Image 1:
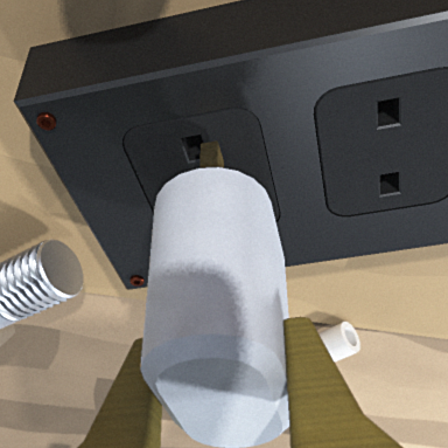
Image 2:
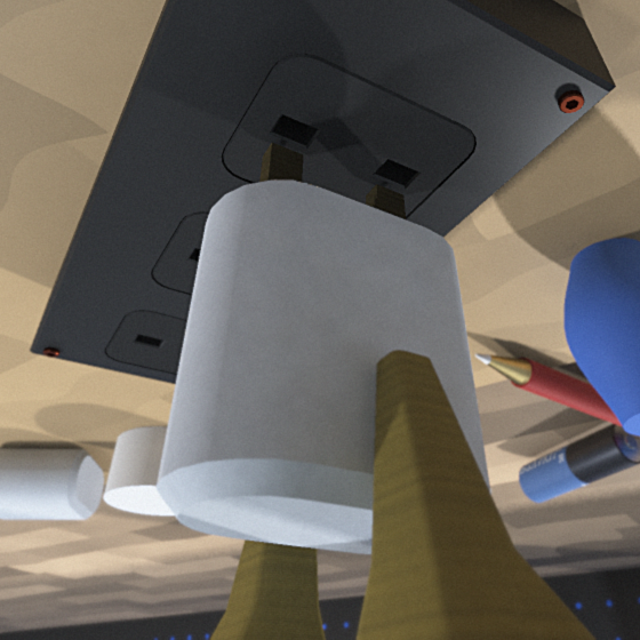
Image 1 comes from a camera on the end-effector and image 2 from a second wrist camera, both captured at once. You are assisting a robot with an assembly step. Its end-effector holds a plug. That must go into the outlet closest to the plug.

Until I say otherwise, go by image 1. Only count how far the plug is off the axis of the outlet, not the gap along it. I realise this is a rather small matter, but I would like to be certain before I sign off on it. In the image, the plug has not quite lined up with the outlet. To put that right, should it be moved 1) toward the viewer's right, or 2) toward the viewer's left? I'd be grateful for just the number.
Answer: 2
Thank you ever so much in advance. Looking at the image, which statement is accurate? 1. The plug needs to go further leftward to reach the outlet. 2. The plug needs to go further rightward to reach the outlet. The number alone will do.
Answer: 1
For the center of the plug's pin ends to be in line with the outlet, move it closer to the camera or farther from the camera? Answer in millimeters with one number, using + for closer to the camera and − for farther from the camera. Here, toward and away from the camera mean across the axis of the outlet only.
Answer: -1.0
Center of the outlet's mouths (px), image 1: (206, 182)
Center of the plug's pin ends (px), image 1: (223, 185)
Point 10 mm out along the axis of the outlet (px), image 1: (205, 211)
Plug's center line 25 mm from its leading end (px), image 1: (223, 263)
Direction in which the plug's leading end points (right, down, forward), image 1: [-0.01, -0.82, 0.58]
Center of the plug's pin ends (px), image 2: (335, 174)
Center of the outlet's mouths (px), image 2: (347, 153)
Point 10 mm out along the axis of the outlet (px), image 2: (347, 193)
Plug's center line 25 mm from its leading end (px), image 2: (335, 285)
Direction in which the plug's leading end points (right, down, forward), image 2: [-0.01, -0.75, 0.66]
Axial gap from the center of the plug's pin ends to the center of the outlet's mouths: 1.8 mm
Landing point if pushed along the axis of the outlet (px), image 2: (335, 167)
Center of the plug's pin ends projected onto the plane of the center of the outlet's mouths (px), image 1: (223, 180)
